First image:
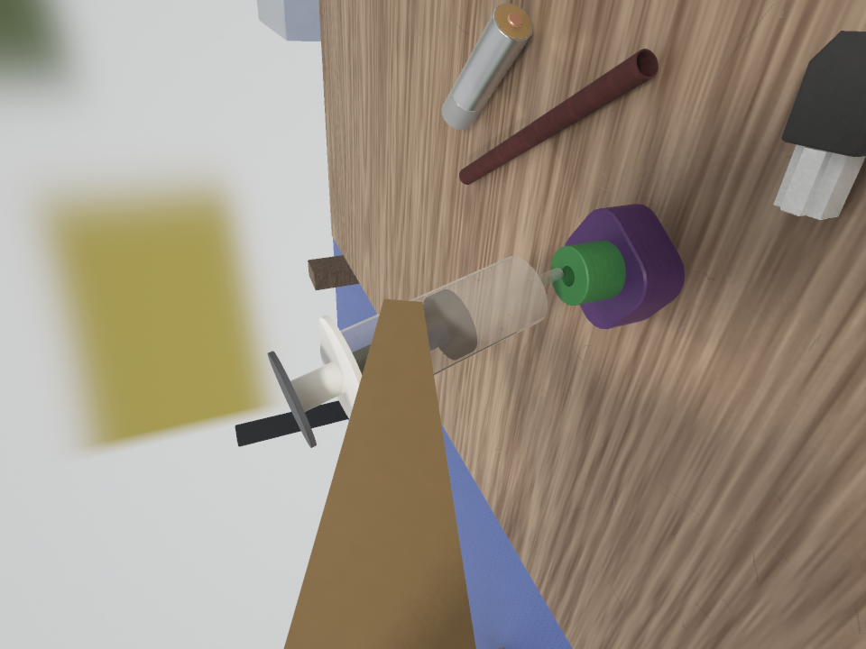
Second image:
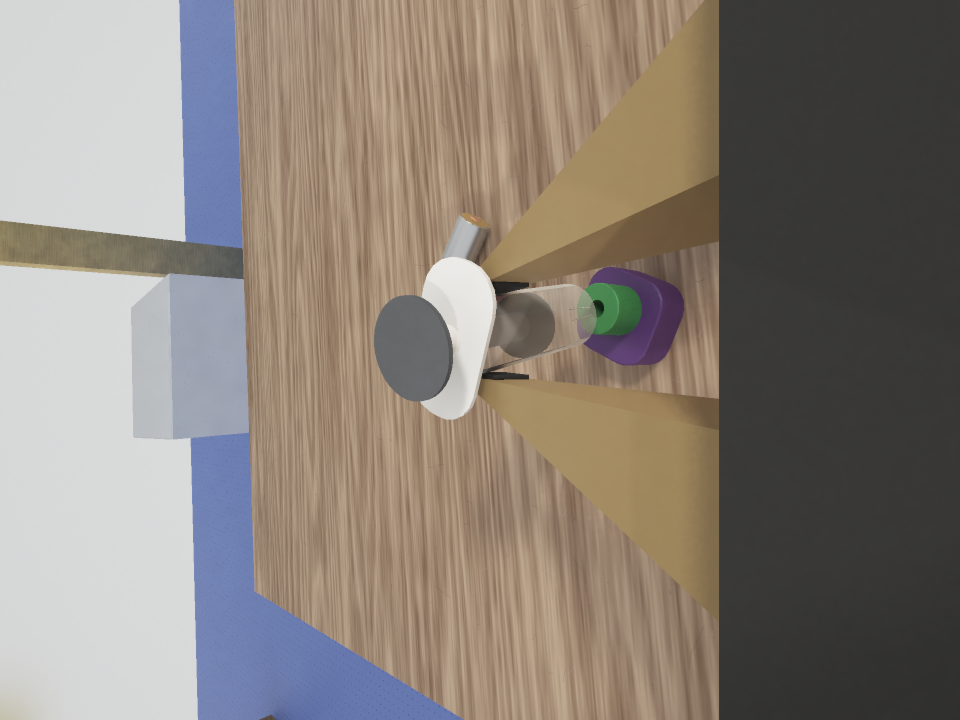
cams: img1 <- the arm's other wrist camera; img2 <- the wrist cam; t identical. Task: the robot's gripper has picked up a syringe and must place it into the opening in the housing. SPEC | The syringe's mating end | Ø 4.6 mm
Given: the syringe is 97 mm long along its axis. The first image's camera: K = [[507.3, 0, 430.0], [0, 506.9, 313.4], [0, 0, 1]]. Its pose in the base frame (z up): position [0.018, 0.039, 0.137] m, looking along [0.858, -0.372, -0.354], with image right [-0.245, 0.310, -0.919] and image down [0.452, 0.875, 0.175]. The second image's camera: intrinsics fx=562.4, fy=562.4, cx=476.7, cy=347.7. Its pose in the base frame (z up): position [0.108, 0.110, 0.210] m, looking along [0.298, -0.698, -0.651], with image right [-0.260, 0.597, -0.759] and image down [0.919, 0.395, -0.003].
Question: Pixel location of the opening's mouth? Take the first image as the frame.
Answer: [567, 276]

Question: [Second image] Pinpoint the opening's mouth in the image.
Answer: [596, 308]

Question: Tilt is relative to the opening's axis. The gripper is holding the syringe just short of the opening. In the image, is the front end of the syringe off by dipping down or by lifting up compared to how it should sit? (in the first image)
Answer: up

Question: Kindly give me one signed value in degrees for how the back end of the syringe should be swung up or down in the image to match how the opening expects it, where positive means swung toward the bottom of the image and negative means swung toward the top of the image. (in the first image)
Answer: -13°

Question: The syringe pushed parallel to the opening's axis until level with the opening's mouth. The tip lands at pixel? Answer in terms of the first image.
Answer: [561, 272]

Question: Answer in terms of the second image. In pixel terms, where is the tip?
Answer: [588, 311]

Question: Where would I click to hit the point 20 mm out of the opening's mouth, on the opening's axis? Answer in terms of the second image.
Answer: [562, 306]

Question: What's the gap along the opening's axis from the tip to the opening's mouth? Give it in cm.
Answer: 0.06 cm

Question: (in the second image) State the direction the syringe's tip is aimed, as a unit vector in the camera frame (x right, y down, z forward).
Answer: [0.64, -0.15, 0.76]

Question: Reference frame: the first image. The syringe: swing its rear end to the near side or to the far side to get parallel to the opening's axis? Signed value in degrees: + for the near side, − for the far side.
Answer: -1

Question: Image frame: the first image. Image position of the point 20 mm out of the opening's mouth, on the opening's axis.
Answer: [516, 285]

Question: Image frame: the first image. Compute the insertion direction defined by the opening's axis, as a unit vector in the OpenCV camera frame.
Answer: [0.92, -0.17, 0.35]

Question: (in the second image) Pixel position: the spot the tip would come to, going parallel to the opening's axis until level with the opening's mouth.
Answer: [589, 311]

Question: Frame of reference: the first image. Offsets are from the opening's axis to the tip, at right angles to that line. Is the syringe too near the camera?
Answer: No

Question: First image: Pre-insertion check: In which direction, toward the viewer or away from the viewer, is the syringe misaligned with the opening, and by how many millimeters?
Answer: Away from the viewer, 3.2 mm

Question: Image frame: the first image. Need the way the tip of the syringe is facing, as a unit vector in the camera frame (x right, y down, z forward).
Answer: [0.85, -0.39, 0.35]

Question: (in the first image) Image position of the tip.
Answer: [559, 272]

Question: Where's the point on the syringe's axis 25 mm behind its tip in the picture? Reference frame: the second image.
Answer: [554, 318]
